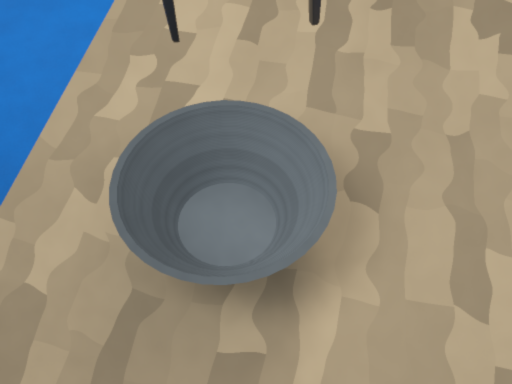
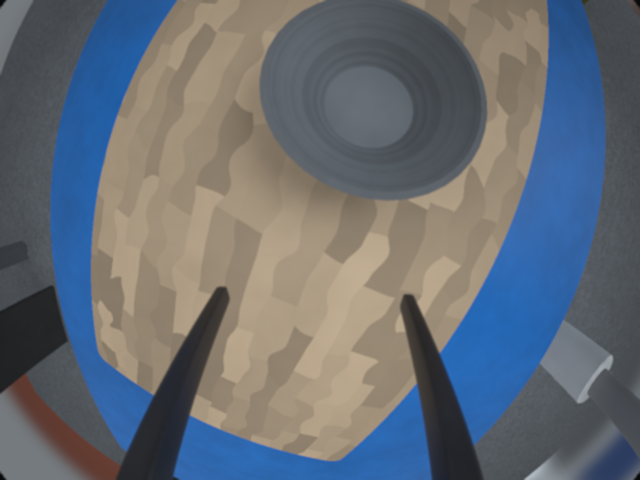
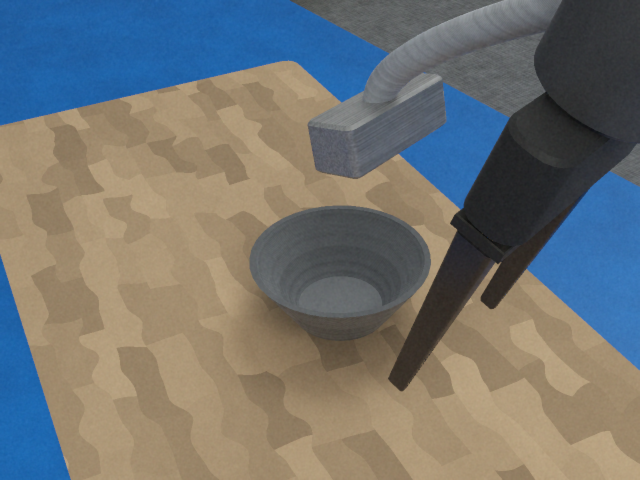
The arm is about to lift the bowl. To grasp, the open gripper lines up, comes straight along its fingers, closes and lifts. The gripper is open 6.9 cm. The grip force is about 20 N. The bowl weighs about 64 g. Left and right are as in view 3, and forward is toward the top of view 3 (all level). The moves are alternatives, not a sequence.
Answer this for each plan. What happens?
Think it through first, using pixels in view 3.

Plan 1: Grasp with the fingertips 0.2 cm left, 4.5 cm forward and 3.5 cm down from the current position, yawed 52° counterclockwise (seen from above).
Open fingertips: (409, 289) and (444, 376)
Their height above the table: 1.1 cm
Way in: a finger hits the bowl at (427, 248).
Answer: A finger hits the bowl on the way in.

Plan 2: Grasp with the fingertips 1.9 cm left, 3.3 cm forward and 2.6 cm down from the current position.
Open fingertips: (352, 370) and (435, 301)
Their height above the table: 2.0 cm
Way in: clear.
Between the pads: nothing. They close 0.3 cm to the side of it.
Answer: The fingers miss it, and close on air.
